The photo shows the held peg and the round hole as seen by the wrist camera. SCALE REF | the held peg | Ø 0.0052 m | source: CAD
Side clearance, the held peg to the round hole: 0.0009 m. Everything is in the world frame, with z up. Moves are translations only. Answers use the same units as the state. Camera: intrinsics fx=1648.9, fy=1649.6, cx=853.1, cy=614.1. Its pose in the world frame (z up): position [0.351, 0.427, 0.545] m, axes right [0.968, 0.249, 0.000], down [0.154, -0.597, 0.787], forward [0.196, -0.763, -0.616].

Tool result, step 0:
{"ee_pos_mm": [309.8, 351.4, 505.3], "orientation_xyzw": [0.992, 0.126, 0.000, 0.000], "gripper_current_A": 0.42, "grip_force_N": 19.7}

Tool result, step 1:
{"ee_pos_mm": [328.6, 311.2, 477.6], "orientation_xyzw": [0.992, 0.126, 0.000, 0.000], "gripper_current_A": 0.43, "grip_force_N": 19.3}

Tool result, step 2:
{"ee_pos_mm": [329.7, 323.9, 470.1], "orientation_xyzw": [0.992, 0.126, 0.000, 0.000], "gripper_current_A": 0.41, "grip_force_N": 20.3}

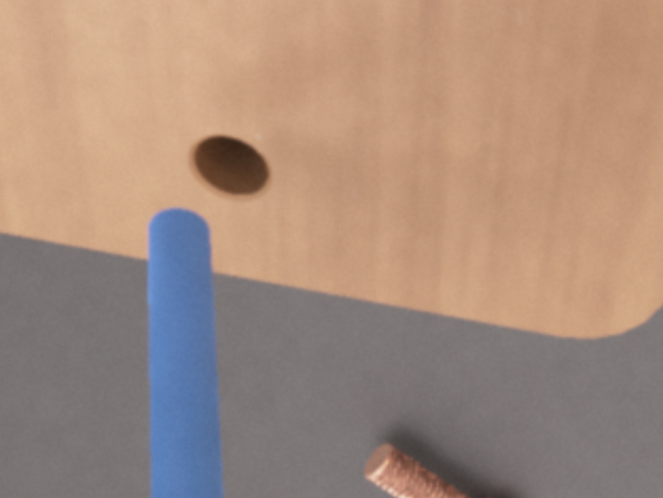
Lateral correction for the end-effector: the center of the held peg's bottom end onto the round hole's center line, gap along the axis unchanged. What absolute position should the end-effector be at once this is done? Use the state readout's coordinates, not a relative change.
[330.7, 320.1, 470.1]

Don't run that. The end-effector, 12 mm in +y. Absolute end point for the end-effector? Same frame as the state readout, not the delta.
[329.7, 335.9, 470.1]

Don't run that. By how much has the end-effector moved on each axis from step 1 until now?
[1.1, 12.7, -7.5]
